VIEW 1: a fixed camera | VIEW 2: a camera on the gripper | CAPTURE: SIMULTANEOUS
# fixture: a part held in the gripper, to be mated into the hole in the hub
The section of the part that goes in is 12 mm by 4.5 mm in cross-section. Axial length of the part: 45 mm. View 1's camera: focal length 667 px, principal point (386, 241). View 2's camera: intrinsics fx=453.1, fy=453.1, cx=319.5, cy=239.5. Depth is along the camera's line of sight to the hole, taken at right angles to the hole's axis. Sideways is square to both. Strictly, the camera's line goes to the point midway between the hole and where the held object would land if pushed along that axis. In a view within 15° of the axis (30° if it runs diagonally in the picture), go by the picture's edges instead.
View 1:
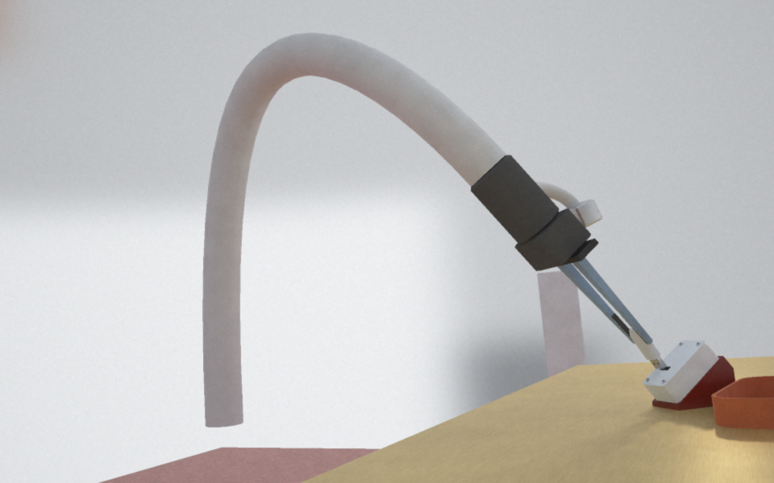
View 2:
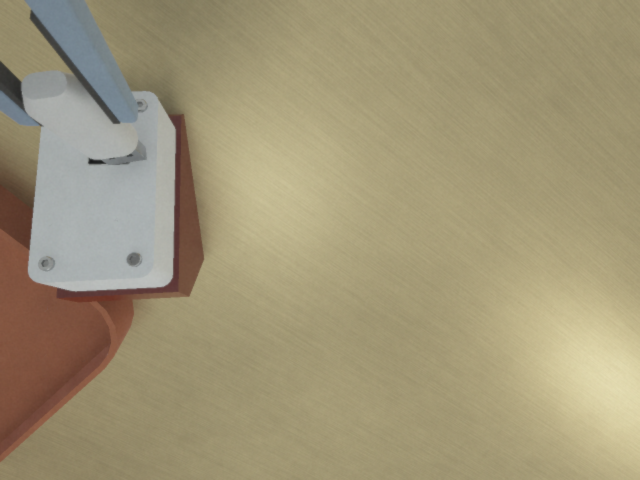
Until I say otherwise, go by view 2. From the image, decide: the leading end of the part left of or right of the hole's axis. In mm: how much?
Right, 4.1 mm
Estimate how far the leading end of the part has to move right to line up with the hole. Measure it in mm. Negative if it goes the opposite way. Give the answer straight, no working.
-4.1
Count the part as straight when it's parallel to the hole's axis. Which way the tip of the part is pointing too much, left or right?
It points too much to the right.
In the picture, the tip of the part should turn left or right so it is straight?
left
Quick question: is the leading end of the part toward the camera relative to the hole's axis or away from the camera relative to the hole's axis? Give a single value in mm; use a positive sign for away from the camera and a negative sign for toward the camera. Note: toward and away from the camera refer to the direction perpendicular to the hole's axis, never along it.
-4.2
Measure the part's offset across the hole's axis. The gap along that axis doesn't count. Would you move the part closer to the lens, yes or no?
No
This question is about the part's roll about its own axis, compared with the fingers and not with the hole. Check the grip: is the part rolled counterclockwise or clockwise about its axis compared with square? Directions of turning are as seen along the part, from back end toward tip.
Counterclockwise
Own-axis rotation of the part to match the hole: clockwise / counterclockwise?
Clockwise
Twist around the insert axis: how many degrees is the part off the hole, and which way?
6°, counterclockwise
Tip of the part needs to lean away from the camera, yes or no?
No
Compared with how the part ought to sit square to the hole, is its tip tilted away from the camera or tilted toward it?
Away from the camera
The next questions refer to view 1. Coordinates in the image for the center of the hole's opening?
(665, 368)
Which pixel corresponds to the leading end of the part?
(661, 367)
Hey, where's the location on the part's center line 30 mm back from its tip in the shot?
(642, 341)
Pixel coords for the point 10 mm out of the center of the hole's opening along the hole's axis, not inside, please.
(658, 360)
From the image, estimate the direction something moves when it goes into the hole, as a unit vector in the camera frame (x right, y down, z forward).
[0.65, 0.76, 0.02]
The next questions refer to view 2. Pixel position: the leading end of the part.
(127, 155)
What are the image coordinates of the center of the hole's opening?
(109, 156)
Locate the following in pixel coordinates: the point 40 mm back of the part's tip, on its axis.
(57, 96)
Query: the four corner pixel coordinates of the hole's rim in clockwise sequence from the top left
(89, 149), (129, 148), (129, 163), (88, 164)
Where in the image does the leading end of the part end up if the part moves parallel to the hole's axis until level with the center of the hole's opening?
(128, 156)
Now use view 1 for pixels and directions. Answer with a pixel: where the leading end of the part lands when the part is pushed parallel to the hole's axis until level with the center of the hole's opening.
(661, 367)
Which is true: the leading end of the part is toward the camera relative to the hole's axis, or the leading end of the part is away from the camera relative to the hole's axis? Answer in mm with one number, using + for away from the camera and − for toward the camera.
5.4
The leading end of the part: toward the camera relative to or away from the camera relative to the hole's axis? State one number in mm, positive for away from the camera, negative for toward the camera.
5.4
